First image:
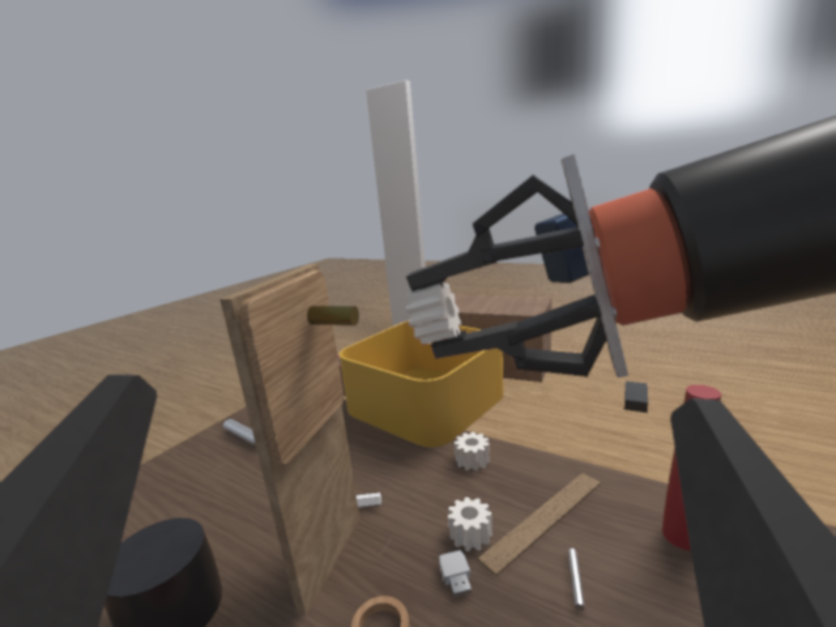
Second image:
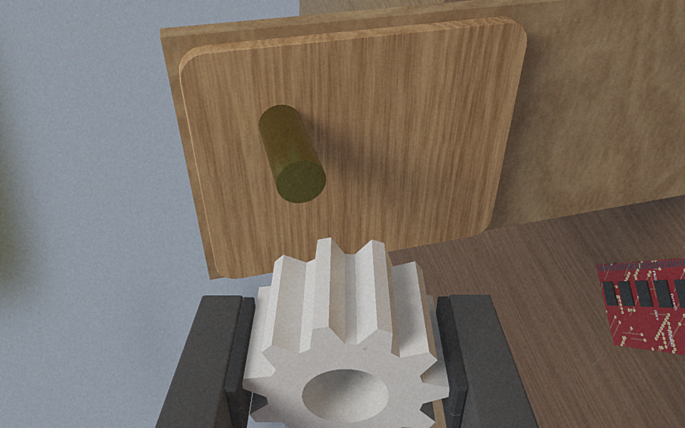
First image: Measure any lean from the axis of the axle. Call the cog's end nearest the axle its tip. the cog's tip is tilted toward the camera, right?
no
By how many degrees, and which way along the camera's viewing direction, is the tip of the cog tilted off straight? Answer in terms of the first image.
3° away from the camera
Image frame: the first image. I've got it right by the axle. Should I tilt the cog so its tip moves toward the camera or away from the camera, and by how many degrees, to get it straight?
Tip toward the camera, 3°
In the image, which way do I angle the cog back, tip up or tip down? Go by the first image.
Tip up
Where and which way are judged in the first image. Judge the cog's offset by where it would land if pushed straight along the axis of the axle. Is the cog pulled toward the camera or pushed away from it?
pulled
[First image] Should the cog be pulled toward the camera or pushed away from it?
pushed
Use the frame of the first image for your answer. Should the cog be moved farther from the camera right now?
Yes
